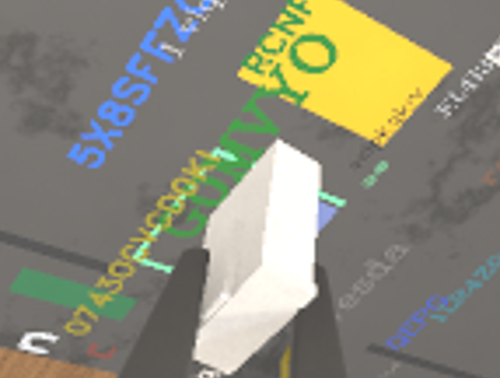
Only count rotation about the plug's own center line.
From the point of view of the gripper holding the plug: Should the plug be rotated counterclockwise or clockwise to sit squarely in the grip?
Counterclockwise

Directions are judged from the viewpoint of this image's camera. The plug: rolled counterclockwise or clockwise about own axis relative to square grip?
Clockwise

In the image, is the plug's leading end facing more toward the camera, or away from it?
Away
